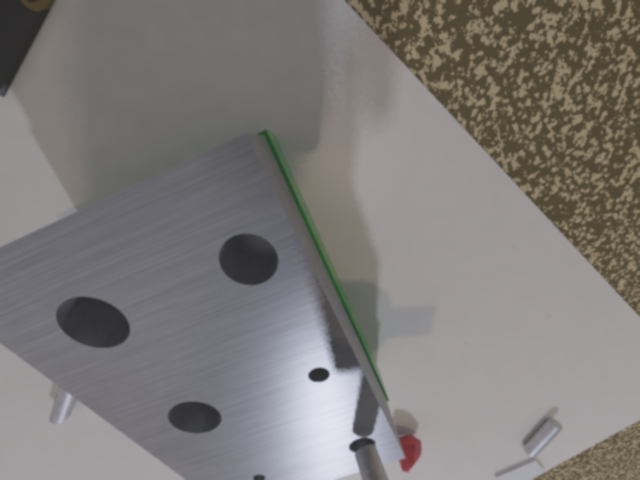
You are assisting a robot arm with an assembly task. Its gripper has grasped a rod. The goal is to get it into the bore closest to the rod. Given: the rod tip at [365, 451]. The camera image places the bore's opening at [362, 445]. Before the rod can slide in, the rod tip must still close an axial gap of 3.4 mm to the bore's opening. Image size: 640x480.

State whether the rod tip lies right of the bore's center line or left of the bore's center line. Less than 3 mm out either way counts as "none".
none
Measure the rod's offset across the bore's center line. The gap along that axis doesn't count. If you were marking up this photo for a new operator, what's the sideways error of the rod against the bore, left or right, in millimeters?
Right, 1 mm
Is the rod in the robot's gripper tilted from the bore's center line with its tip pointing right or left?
Left
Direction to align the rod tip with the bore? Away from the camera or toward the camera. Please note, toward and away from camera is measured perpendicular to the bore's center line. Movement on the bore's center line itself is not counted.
Away
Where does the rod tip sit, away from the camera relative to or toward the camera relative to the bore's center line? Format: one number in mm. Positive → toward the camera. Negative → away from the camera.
4
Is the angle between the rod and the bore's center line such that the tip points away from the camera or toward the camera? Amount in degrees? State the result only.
5° toward
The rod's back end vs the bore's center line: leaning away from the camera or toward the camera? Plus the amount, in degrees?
5° away
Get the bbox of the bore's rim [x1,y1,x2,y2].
[349, 438, 374, 453]
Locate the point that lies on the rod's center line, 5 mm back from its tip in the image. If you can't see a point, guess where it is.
[372, 470]
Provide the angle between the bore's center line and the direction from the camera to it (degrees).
66
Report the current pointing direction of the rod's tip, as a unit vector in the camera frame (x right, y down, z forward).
[-0.25, -0.42, 0.87]
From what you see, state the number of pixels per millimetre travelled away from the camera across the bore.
1.6
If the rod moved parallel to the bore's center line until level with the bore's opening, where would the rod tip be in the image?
[362, 439]
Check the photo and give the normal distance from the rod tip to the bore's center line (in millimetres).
4
